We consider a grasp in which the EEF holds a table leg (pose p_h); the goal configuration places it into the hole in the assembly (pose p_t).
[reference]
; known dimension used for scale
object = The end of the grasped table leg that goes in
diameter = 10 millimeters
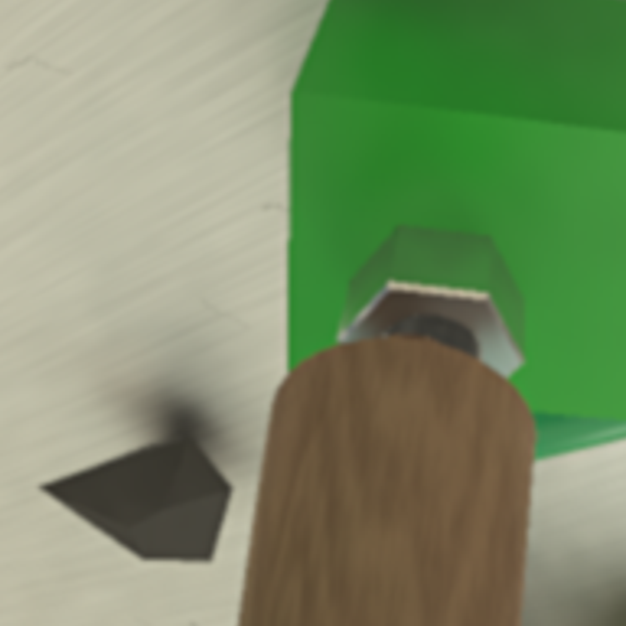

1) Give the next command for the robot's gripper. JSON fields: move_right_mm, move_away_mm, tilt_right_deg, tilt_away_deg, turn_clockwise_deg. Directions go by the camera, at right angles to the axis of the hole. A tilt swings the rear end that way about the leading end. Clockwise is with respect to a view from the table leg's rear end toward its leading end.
{"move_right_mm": 2.1, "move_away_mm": 0.4, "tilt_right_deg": 0, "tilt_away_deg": 0, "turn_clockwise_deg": 0}
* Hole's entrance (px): (430, 353)
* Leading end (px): (410, 363)
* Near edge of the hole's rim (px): (435, 317)
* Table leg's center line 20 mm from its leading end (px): (393, 503)
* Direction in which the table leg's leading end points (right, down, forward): [0.01, -0.57, 0.82]
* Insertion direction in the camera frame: [0.01, -0.57, 0.82]
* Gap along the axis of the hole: 3 mm
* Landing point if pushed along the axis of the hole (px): (412, 348)
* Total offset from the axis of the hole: 2 mm
